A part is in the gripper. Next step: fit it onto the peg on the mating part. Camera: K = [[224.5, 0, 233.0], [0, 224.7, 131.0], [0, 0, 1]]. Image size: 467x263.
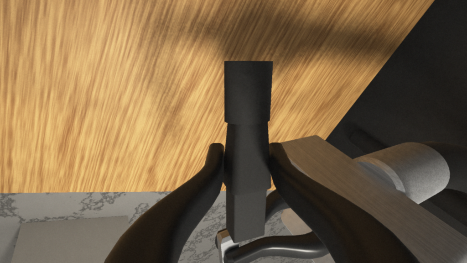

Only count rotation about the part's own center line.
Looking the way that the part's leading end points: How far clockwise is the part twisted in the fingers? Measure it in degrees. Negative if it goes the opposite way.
-21

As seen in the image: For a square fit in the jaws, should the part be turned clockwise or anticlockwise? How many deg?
21° clockwise

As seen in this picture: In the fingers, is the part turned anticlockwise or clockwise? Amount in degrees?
21° anticlockwise

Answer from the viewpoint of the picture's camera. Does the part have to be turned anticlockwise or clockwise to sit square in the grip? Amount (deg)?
21° clockwise
